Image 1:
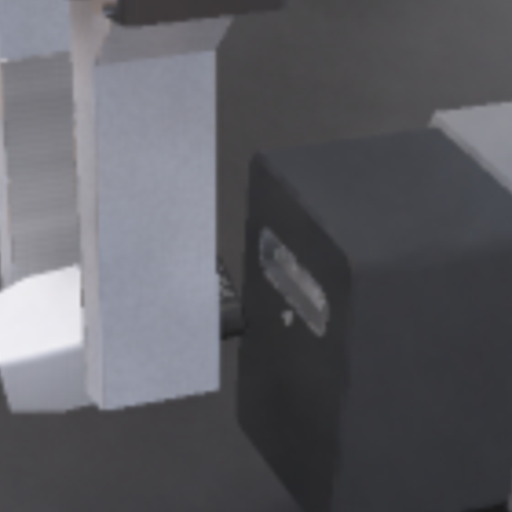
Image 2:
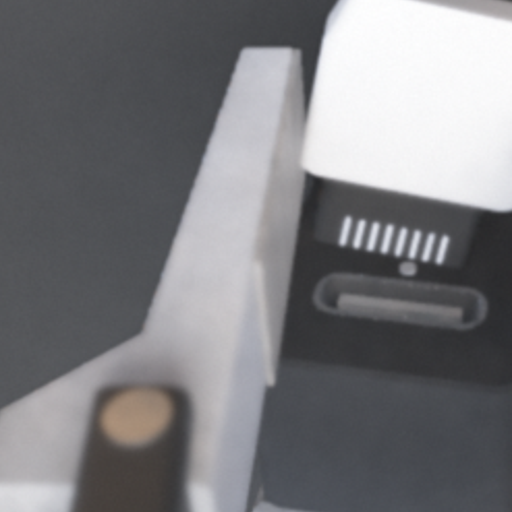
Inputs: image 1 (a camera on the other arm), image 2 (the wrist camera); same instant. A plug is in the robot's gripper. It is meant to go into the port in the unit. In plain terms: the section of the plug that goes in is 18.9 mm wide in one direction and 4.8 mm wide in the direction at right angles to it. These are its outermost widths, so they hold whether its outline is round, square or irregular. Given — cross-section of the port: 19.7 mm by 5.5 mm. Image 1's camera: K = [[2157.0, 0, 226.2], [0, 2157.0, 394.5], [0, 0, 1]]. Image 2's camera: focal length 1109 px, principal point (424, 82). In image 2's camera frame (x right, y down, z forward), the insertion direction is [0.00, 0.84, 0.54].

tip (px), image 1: (233, 292)
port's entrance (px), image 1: (292, 280)
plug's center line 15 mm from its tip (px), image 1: (120, 322)
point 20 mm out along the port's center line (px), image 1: (149, 304)
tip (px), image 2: (389, 246)
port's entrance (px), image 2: (399, 300)
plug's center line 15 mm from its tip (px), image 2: (418, 133)
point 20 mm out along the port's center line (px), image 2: (397, 169)
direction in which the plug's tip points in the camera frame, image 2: [-0.23, 0.90, 0.36]
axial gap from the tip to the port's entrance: 0.9 cm
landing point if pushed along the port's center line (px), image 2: (391, 301)
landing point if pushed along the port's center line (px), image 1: (295, 282)

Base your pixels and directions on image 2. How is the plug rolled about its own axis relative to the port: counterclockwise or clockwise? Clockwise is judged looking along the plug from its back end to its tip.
counterclockwise

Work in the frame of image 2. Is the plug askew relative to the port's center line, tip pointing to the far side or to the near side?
near side

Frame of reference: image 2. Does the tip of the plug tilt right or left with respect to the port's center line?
left

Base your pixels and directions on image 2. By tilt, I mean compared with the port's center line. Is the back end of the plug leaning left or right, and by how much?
Right, 14°
